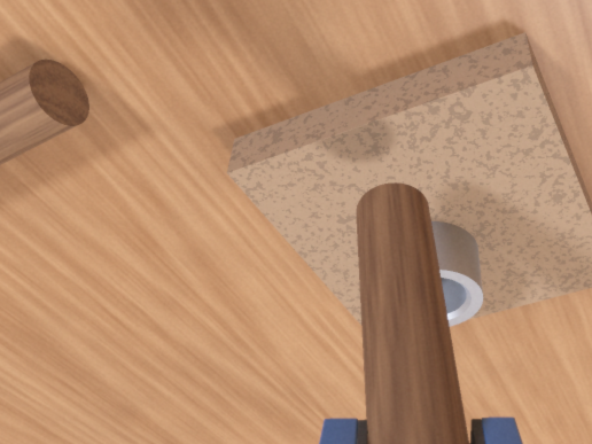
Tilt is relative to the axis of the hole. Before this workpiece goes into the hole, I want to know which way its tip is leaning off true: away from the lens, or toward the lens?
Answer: Away from the lens
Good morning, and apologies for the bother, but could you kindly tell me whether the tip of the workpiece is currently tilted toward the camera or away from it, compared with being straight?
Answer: Away
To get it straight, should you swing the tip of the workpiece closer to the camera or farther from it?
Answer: closer
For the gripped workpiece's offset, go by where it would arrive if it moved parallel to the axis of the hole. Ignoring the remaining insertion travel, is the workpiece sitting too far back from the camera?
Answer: No.
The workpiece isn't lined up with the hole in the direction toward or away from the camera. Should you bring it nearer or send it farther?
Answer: Farther
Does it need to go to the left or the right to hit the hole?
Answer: right
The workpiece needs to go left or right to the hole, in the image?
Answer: Right
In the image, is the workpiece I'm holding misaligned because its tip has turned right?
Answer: No
